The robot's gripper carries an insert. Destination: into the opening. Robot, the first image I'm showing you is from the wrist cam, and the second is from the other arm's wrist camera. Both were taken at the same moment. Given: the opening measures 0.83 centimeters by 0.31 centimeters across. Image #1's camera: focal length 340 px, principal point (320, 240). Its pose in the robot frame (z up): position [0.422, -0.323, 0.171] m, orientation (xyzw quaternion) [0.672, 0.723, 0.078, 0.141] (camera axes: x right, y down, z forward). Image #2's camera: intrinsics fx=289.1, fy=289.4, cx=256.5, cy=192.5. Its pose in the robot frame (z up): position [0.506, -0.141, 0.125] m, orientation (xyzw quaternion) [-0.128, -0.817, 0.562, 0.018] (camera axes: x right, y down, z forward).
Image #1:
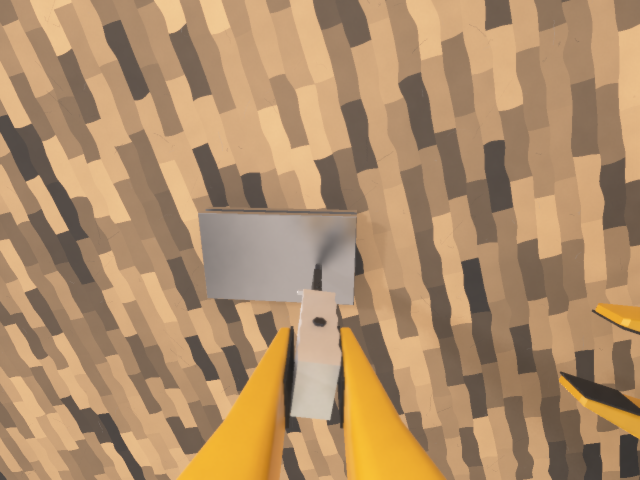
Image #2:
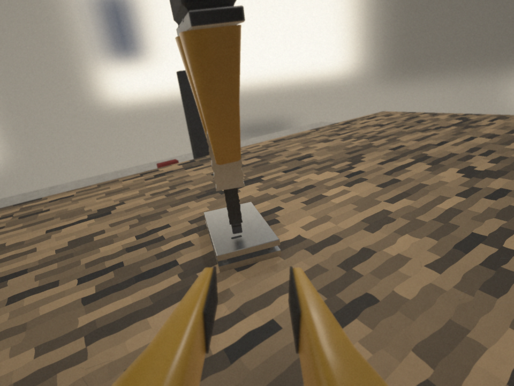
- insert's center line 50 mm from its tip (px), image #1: (315, 328)
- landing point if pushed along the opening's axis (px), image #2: (238, 236)
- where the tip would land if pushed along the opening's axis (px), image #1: (317, 268)
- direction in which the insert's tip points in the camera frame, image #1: [0.00, -0.32, 0.95]
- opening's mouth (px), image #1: (318, 271)
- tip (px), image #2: (237, 232)
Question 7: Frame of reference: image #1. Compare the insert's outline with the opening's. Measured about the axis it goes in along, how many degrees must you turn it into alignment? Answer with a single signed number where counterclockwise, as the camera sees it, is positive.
+8 degrees
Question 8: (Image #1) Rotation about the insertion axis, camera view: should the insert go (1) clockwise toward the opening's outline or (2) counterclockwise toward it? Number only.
2
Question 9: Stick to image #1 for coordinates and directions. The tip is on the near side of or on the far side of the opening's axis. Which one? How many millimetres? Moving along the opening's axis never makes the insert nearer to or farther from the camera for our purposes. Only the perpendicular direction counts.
near side, 1 mm
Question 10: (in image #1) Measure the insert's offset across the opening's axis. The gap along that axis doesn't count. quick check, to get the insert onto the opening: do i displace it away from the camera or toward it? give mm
away from the camera, 1 mm
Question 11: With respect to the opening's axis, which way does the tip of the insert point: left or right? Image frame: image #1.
left
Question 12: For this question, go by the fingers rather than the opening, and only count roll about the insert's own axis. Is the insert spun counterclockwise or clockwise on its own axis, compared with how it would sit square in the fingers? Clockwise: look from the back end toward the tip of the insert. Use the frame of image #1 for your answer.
clockwise
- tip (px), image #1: (316, 271)
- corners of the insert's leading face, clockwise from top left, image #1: (315, 263), (320, 264), (318, 278), (313, 277)
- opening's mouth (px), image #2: (236, 237)
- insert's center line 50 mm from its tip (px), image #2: (228, 172)
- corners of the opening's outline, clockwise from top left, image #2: (230, 237), (241, 234), (242, 236), (231, 239)
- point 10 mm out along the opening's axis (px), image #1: (316, 279)
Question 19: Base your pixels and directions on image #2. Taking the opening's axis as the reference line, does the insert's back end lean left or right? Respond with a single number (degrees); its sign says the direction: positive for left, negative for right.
0
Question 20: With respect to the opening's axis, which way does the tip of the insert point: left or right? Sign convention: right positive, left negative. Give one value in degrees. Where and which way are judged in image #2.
0
